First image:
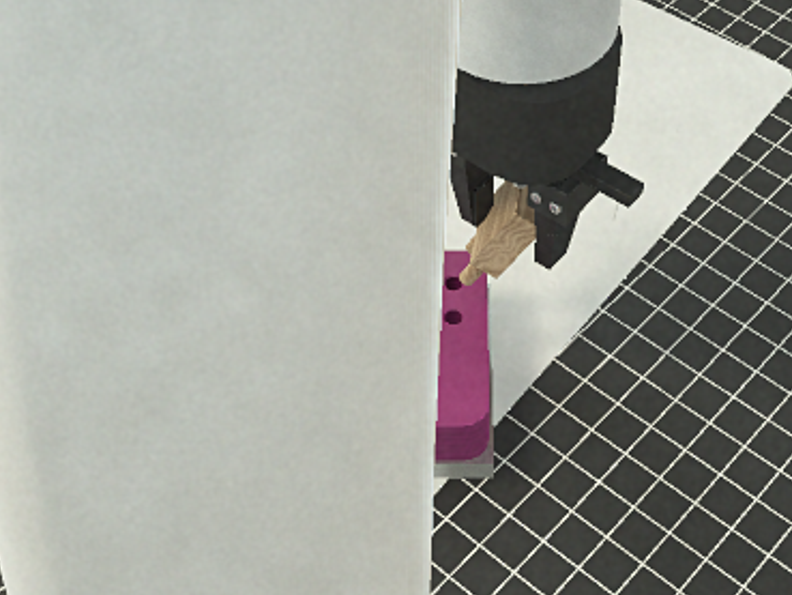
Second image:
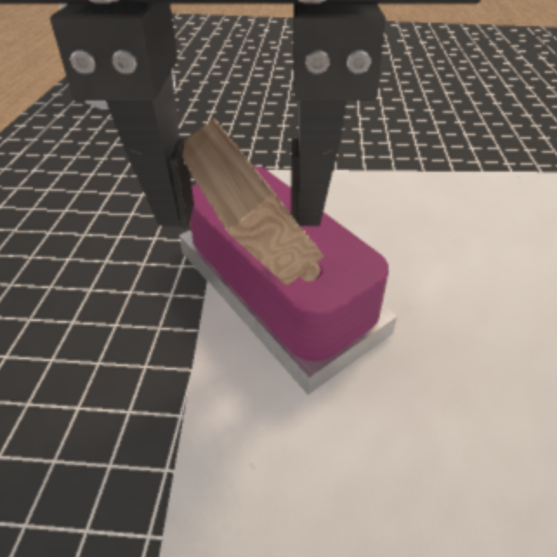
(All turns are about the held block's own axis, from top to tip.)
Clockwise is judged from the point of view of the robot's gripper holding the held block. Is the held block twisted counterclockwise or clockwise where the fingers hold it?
Counterclockwise
